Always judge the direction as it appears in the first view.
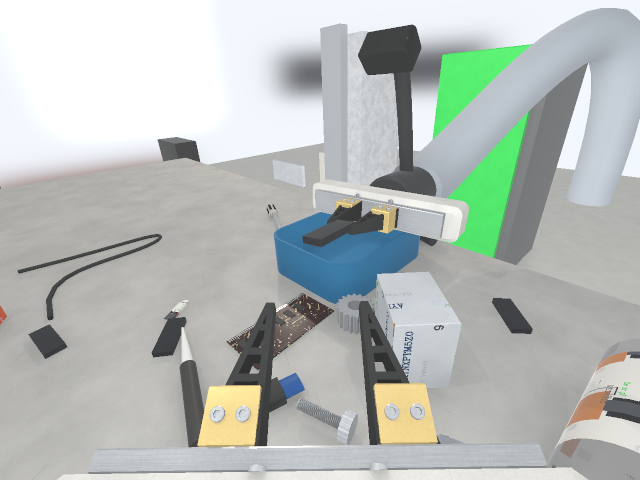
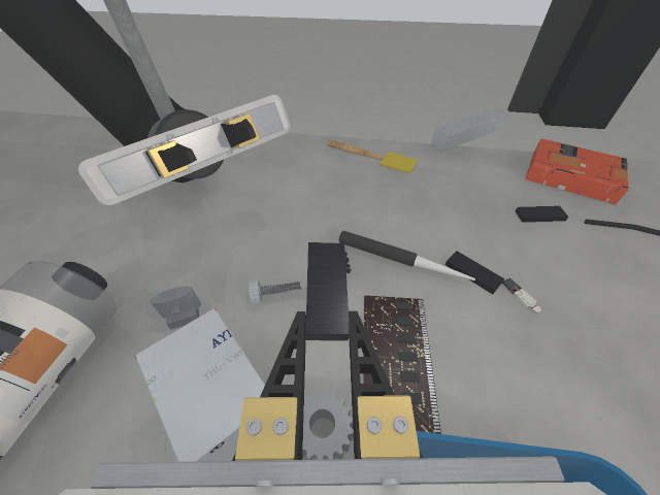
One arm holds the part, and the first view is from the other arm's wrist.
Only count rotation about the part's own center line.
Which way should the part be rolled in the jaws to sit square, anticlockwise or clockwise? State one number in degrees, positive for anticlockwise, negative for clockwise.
-5
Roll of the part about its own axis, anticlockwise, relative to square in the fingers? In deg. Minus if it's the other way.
+5
